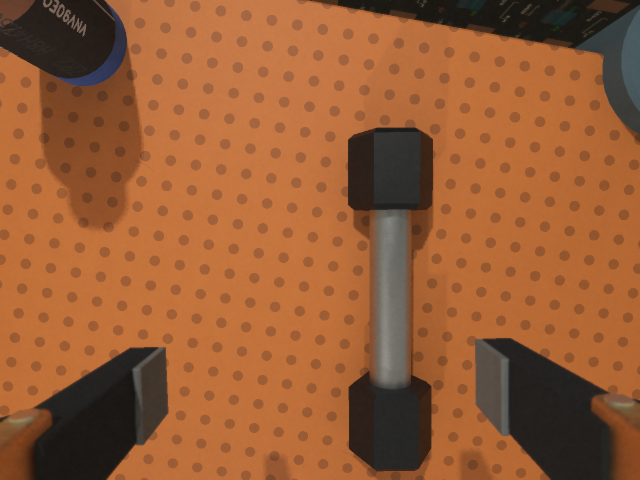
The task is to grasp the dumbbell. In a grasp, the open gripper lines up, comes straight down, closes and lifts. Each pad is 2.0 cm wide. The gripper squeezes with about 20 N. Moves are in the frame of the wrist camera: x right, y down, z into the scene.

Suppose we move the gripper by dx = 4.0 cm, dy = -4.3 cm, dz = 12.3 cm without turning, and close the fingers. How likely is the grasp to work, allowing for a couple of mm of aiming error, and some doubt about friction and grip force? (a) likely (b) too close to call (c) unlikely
b
